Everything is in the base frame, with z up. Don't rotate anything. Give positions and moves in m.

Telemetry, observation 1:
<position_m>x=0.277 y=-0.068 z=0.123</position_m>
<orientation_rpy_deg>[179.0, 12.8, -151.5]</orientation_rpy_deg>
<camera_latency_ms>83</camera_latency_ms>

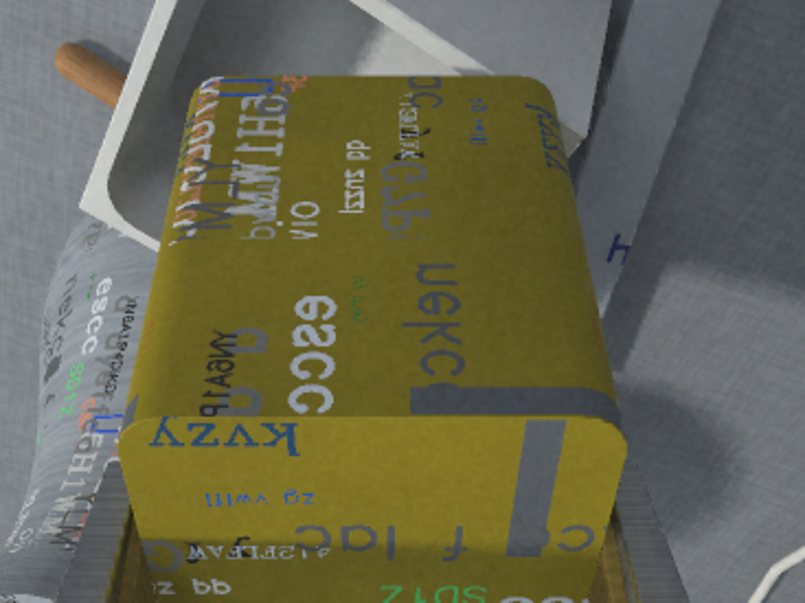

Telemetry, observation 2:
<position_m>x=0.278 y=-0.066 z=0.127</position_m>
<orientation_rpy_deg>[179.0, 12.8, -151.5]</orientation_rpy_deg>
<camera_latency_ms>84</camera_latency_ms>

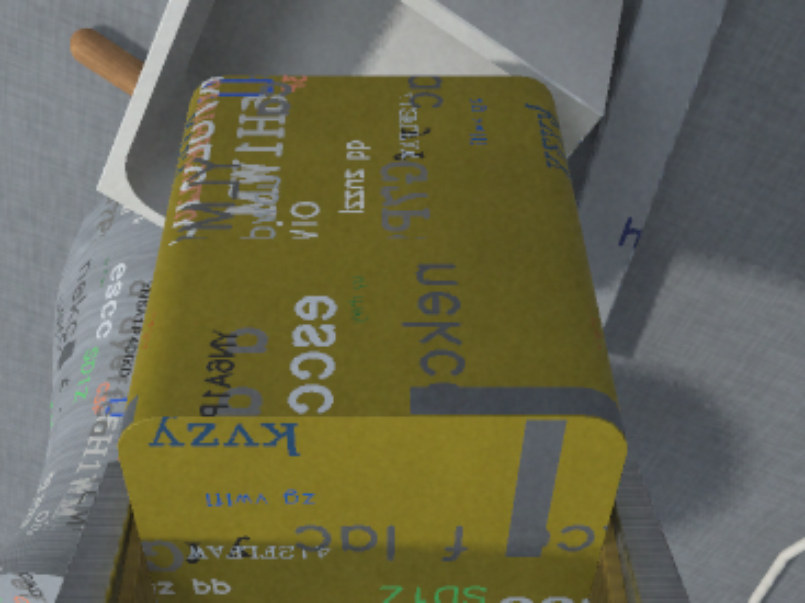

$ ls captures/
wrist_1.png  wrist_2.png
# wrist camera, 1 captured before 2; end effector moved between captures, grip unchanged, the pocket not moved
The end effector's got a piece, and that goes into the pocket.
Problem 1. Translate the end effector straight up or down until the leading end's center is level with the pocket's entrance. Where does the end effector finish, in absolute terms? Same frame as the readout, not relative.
x=0.278 y=-0.066 z=0.115

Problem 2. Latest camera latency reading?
84 ms

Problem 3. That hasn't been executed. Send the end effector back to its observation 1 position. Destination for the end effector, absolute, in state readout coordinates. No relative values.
x=0.277 y=-0.068 z=0.123
